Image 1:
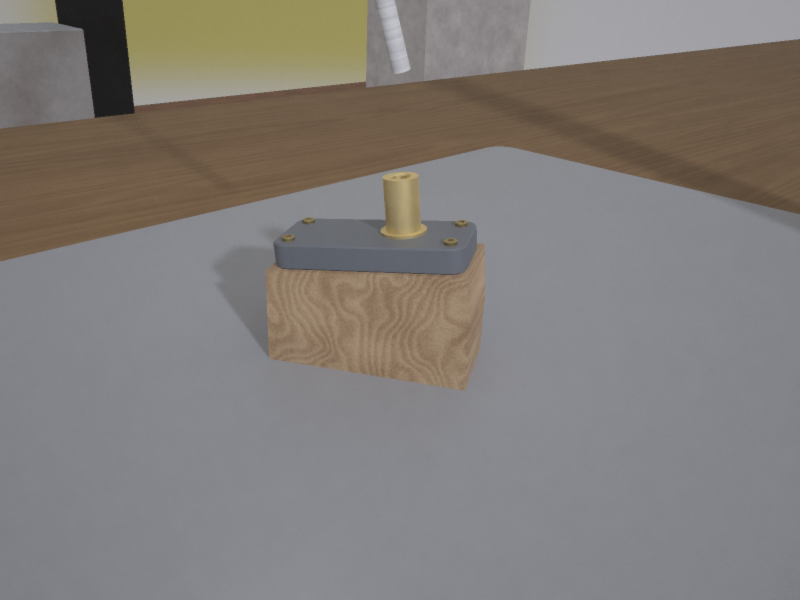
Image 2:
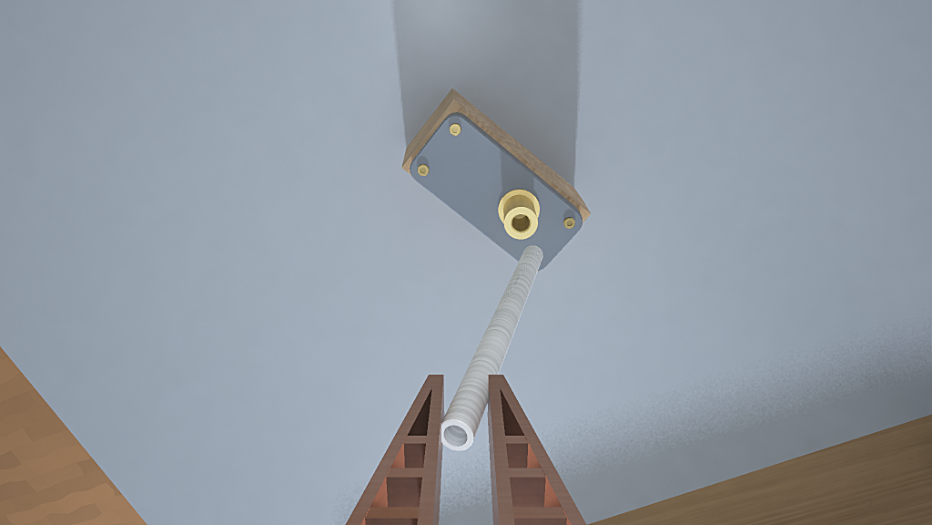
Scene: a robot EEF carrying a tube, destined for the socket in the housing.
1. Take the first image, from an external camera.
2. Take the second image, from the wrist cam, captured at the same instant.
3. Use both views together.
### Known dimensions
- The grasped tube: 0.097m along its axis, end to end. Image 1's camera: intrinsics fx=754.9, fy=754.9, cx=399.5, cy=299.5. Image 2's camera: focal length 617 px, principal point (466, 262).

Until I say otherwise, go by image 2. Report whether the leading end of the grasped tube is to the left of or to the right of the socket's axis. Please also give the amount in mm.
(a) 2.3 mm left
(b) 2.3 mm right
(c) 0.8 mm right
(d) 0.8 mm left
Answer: b

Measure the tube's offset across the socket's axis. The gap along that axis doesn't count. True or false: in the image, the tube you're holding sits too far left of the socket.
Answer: False

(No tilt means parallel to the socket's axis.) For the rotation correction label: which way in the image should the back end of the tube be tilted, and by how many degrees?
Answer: Right, 11°

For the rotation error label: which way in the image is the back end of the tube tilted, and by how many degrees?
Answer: Left, 11°
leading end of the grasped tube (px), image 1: (401, 70)
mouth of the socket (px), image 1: (400, 176)
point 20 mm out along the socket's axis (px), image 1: (396, 117)
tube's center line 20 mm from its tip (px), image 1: (386, 7)
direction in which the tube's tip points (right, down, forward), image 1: [0.24, 0.86, 0.46]
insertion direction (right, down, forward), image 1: [0.06, 0.92, 0.39]
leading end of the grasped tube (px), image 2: (533, 254)
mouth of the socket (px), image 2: (520, 223)
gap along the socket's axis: 34.7 mm
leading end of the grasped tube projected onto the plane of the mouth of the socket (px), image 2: (527, 224)
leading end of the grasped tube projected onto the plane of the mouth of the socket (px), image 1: (407, 175)

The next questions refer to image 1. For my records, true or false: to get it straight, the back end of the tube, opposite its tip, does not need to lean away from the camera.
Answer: False

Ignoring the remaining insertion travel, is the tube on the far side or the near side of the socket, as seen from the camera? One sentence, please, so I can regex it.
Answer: It is on the far side.

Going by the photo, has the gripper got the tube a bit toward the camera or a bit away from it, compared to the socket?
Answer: A bit away from the camera, 0.6 mm.
